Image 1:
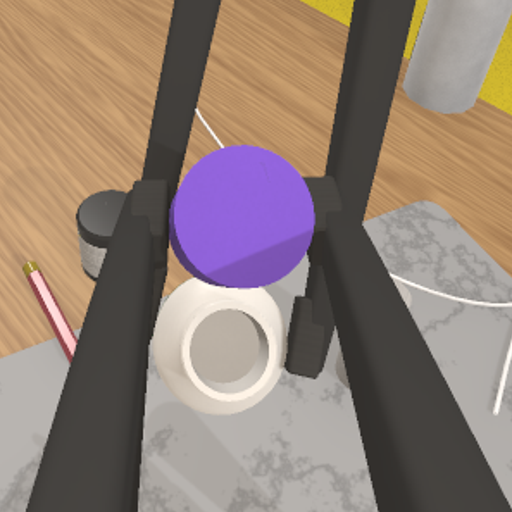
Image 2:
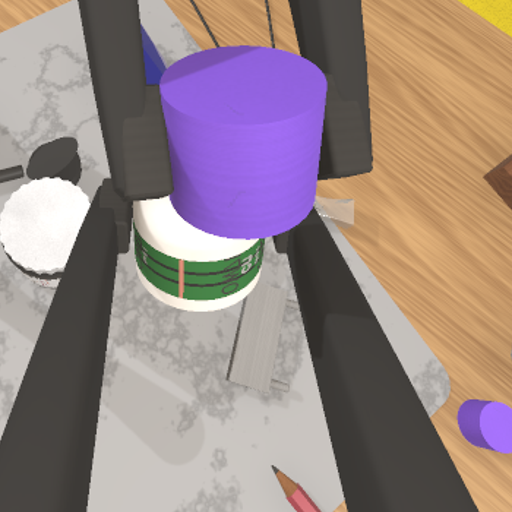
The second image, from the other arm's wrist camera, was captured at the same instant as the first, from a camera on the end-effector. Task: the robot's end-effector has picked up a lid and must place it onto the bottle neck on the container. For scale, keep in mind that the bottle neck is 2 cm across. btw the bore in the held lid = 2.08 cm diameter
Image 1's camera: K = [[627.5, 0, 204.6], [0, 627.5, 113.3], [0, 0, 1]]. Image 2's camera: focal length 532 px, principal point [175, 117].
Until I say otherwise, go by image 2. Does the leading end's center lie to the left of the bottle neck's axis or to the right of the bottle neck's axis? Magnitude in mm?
Right, 8.2 mm

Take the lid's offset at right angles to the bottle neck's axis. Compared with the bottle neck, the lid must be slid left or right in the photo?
Left

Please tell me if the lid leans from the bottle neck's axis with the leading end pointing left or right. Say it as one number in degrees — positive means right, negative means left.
3

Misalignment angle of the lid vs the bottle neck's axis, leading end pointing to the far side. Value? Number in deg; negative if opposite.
0

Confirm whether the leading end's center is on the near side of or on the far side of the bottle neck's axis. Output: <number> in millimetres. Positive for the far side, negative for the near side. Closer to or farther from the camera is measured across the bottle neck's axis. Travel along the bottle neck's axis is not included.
-24.0

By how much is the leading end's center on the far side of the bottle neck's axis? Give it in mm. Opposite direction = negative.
-24.0
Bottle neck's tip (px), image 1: [229, 350]
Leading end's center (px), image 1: [227, 225]
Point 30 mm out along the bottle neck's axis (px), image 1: [247, 368]
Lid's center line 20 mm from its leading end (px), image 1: [243, 215]
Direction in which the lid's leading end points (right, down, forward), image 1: [-0.11, 0.26, 0.96]
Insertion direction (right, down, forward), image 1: [-0.06, 0.27, 0.96]
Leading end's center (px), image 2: [240, 188]
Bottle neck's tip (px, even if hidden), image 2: [202, 118]
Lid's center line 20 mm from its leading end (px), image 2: [241, 90]
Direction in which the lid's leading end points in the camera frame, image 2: [0.06, 0.85, 0.53]
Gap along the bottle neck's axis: 0.9 mm
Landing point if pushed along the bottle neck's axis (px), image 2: [240, 192]
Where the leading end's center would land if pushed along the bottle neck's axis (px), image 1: [227, 225]
